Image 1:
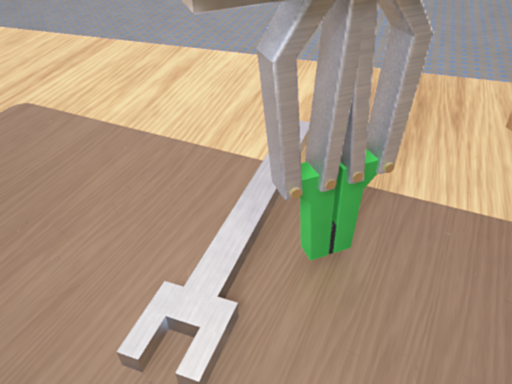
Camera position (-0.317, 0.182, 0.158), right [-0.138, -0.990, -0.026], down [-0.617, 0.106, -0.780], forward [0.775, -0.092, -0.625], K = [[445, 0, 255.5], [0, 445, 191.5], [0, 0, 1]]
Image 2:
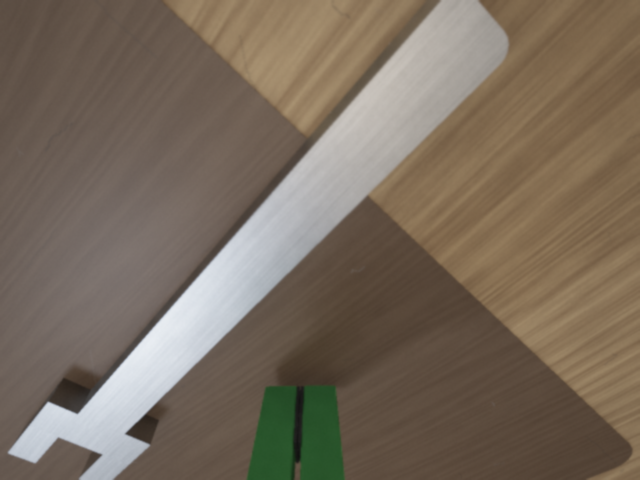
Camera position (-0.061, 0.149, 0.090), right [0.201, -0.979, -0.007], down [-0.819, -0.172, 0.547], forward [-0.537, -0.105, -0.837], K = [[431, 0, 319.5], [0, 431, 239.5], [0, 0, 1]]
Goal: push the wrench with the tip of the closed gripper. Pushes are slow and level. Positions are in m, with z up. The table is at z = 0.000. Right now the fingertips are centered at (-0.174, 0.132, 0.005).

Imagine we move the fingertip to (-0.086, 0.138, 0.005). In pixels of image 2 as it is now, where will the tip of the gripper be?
(353, 118)

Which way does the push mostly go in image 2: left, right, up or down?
up

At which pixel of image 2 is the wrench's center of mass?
(185, 328)

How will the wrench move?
It slides, and turns counterclockwise by about 10° (seen from above).

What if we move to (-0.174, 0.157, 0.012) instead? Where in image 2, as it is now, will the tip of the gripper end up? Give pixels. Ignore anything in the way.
(217, 407)
